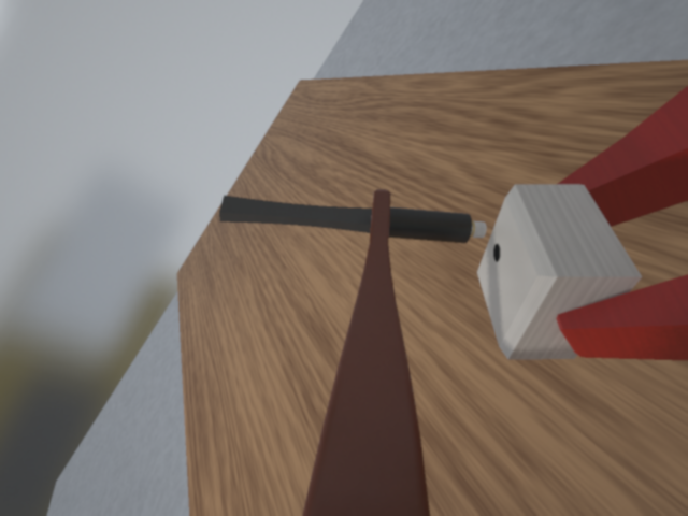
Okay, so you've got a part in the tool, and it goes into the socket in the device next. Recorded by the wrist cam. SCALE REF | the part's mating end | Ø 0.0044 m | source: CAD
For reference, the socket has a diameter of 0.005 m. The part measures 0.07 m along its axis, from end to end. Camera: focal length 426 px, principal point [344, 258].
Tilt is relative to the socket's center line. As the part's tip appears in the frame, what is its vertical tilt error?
Tip tilted down
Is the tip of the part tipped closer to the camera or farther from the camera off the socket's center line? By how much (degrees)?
farther, 5°
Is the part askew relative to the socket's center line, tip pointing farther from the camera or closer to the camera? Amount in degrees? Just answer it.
farther, 5°
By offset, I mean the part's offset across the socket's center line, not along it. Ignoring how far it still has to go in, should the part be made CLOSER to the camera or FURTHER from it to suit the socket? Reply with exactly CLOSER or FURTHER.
CLOSER
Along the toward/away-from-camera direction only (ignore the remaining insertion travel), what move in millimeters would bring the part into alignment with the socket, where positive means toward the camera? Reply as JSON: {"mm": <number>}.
{"mm": 4.7}
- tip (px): [483, 229]
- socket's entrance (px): [496, 252]
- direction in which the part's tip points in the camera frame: [0.99, 0.07, 0.10]
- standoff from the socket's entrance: 2.1 mm
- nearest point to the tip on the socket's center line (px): [488, 252]
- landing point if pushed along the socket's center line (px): [490, 229]
